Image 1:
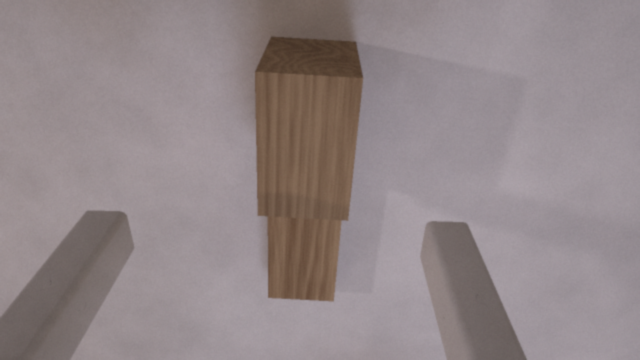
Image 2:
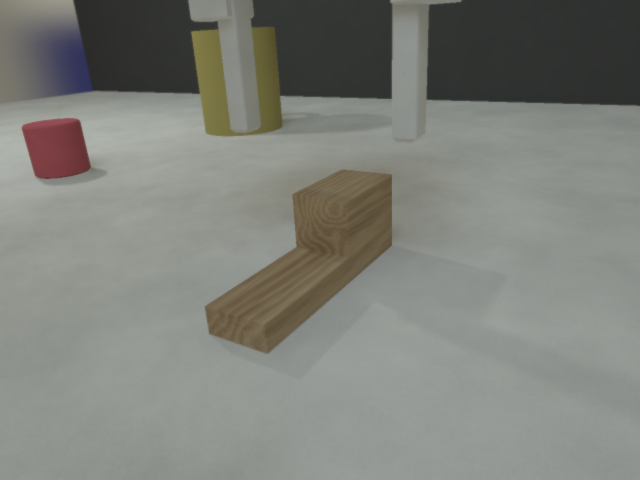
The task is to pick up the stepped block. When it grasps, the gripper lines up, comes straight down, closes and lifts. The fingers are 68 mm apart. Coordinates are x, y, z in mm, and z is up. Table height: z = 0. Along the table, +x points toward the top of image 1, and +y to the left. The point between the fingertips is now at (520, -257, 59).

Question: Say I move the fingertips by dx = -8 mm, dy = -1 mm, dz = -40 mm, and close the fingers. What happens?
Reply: It's held firmly, and lifts cleanly.

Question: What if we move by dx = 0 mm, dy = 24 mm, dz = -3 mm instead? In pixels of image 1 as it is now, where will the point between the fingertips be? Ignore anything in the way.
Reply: (181, 223)

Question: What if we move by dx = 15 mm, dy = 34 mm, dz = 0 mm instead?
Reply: (122, 176)

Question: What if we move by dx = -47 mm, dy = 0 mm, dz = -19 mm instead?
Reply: (290, 313)

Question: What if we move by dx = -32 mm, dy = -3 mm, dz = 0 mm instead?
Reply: (293, 325)

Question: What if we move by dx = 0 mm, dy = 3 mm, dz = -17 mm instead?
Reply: (272, 193)

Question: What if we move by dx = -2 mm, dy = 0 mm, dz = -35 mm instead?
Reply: (289, 166)
